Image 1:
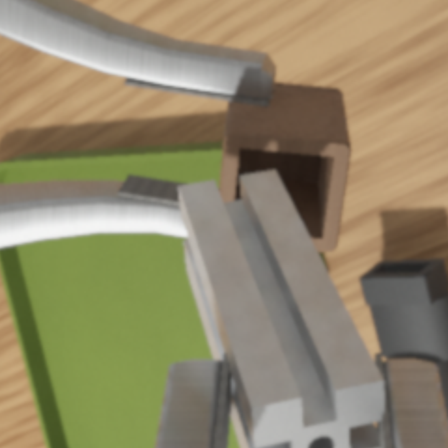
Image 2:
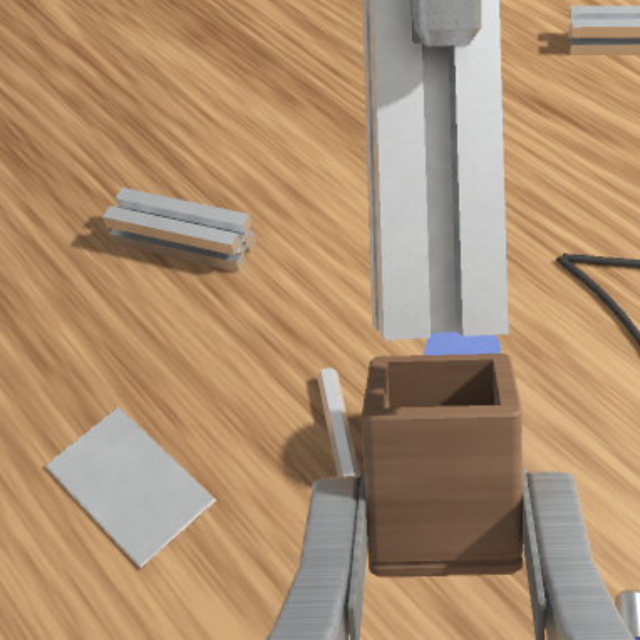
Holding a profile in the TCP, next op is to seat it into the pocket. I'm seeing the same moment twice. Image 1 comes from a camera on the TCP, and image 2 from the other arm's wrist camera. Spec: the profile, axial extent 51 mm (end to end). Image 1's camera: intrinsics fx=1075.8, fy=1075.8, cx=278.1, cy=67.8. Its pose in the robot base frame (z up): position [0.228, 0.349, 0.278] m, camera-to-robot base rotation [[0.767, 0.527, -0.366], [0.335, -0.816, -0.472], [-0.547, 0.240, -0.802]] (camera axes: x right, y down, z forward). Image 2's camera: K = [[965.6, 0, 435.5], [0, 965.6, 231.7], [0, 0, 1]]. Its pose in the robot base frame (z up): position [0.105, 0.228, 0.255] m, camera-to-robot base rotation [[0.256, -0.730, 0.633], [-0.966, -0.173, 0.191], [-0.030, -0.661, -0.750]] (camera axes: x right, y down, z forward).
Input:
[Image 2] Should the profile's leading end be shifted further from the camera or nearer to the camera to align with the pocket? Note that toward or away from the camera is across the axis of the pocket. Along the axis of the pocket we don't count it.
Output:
further

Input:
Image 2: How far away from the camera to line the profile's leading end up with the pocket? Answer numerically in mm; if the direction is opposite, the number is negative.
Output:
+8.1

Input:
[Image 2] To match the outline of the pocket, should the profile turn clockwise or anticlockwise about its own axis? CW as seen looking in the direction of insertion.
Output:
clockwise

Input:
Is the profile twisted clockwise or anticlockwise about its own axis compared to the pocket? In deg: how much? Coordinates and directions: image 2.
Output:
9 degrees anticlockwise

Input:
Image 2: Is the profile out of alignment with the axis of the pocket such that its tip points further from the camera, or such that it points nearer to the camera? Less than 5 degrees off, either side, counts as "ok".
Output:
nearer

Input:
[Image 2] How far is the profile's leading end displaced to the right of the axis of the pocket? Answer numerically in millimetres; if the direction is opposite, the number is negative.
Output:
-0.4

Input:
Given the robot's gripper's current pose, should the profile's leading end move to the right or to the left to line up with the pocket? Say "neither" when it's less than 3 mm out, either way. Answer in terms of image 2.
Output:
neither

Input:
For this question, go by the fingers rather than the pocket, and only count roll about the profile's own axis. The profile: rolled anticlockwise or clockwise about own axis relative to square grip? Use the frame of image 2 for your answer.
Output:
anticlockwise
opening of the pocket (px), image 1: (281, 194)
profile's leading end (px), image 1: (230, 220)
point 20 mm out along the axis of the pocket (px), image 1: (282, 259)
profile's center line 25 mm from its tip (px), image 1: (268, 314)
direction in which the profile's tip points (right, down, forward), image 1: [-0.24, -0.38, 0.90]
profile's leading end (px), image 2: (436, 329)
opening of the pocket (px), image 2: (441, 382)
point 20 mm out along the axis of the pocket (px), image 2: (437, 242)
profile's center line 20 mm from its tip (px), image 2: (432, 171)
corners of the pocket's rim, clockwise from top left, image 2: (387, 362), (493, 359), (500, 405), (382, 408)
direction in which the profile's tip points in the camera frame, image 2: [0.03, 1.00, 0.02]
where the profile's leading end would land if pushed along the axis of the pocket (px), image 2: (438, 407)
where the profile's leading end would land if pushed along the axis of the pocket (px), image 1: (233, 187)
